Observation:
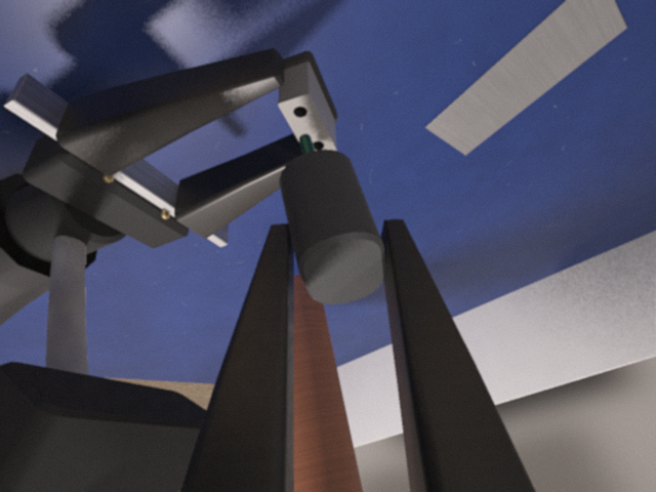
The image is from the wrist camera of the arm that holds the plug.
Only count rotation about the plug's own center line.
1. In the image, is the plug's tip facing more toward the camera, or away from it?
away
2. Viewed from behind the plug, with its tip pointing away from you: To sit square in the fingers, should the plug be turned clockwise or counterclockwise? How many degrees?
9° clockwise
